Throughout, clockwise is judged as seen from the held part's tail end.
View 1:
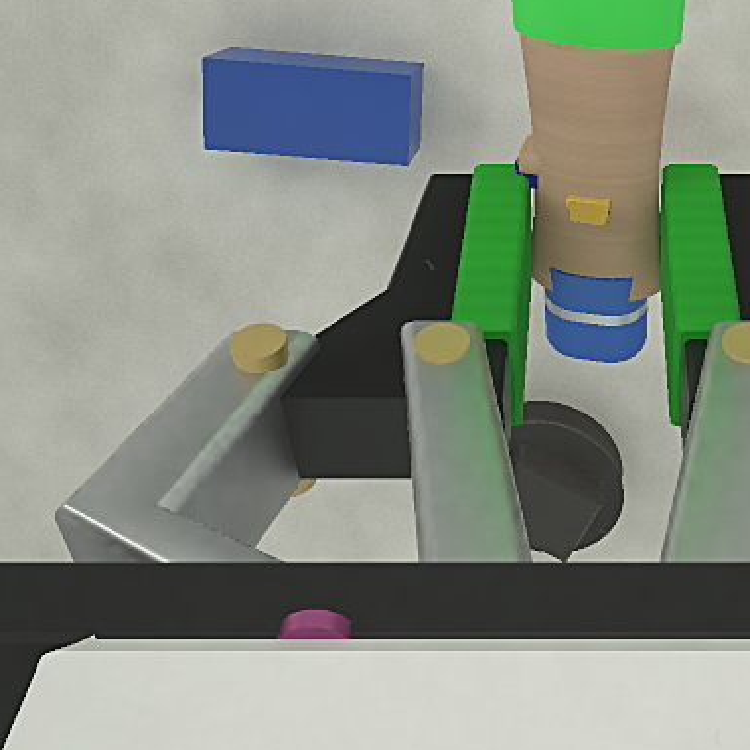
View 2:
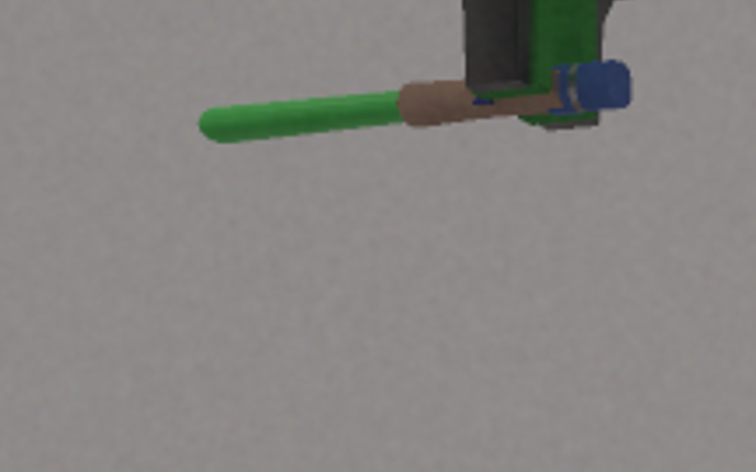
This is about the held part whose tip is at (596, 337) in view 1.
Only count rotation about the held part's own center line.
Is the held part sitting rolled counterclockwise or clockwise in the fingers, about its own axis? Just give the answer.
Clockwise
